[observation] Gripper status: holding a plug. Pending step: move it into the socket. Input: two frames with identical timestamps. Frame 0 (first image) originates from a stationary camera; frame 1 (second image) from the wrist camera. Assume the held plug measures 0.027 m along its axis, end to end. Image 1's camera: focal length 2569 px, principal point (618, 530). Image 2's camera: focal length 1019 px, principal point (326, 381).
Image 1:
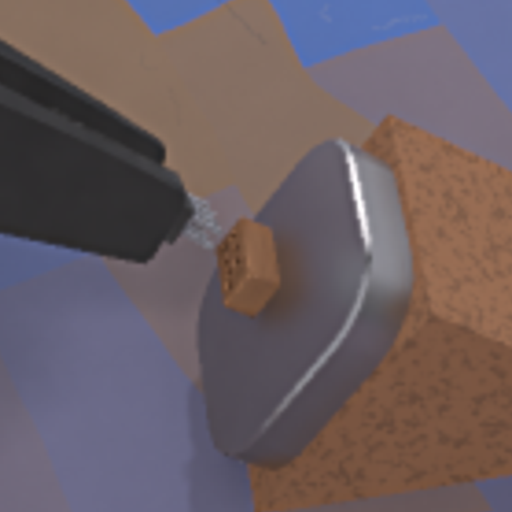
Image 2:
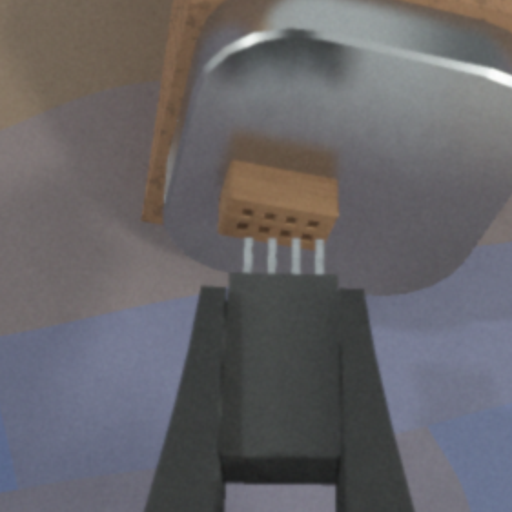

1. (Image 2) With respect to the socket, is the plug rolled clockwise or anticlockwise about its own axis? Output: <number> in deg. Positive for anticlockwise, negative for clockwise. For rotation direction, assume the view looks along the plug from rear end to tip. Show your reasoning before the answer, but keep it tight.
Across its tip, its midline runs from (245, 248) to (322, 249)
Matched to the socket, that would run from (246, 241) to (321, 255)
So it's rolled about 14° anticlockwise
Final answer: 14

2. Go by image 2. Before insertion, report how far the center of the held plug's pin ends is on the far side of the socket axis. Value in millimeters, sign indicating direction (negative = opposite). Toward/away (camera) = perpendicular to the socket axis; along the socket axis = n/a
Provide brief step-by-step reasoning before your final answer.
Image 2: tip at (284, 248), socket at (277, 226)
Image 1: tip at (209, 226), socket at (231, 260)
Let g be the gap along the axis, d the offset away from image 2's camera, and s the offset to the right in image 2
s ≈ 0.8 mm
In image 2 it looks 2.4 mm out along the axis: 0.79 g + 0.62 d = 2.4
In image 1 it looks -3.3 mm across the axis (down is positive): 0.93 d + 0.37 s = -3.3
Solving: g = 6.1 mm, d = -3.9 mm
Final answer: -3.9

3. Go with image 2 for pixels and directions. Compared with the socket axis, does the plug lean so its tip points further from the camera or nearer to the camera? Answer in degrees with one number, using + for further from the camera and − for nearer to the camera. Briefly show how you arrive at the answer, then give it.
If it were straight, the plug would be seen about 53° from end-on
It's seen about 49° from end-on
Its rear end leans 53 - 49 = 4° nearer to the camera, so its tip points further from the camera
Final answer: 4

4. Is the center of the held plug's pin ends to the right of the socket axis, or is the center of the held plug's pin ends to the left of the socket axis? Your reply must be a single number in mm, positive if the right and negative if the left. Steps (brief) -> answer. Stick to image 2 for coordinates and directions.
Tip at (284, 248), socket at (277, 226)
Gap along the axis ≈ 6.1 mm
Pushed straight in, it lands at (284, 204)
Its miss has a component of 6.7 px to the right
Scale that way ≈ 8.84 px/mm
Offset = 6.7 / 8.84 = 0.8 mm
Final answer: 0.8

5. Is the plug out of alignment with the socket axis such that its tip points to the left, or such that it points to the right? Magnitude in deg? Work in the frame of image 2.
0°

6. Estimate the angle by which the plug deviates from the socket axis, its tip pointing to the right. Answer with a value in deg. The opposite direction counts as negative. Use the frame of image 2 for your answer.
0

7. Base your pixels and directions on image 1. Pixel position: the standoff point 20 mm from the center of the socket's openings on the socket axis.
(111, 211)

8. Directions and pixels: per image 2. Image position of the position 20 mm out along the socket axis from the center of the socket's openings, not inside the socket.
(275, 376)

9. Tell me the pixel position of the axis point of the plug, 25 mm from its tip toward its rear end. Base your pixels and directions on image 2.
(280, 448)

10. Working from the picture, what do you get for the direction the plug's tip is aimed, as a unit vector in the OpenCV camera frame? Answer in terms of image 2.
[-0.01, -0.83, 0.55]

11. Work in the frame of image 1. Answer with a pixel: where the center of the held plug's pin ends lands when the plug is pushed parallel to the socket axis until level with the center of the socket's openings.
(246, 241)
